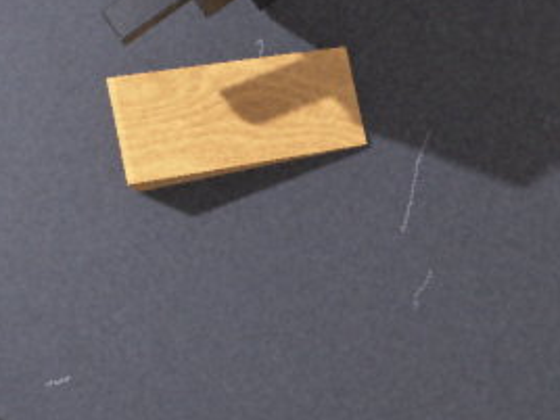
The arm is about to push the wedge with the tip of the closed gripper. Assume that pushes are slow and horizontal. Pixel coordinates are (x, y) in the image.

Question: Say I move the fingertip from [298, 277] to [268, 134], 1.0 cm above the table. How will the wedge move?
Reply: It slides, and turns counterclockwise by about 20° (seen from above).
